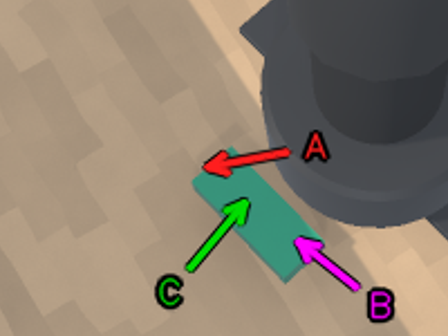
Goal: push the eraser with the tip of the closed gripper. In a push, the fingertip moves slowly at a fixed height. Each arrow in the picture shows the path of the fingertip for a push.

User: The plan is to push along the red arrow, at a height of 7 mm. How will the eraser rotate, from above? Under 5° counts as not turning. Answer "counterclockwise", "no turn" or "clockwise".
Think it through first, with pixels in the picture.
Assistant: The push goes from (286, 152) to (208, 167).
In the picture, it goes mostly left.
The center of mass is at (258, 214).
The push's line passes above the center of mass.
Pushing left, above the center of mass, turns it counterclockwise.
Answer: counterclockwise
